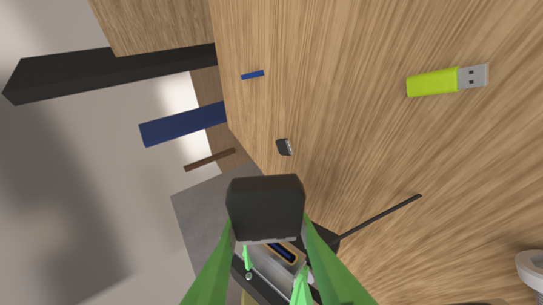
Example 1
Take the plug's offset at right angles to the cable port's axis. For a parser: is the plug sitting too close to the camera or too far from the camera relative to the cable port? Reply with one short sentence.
It is too close to the camera.
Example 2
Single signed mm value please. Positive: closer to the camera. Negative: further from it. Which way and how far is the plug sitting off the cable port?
2.5
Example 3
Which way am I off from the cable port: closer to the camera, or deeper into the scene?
Closer to the camera.
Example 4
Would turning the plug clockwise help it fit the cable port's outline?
Yes.
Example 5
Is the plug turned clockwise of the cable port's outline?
No.
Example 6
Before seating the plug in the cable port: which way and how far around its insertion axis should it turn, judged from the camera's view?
clockwise 42.7°
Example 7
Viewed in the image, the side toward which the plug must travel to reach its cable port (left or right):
Right
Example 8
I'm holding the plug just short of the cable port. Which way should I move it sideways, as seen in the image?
Right.
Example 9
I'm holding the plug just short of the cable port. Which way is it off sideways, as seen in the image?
Left.
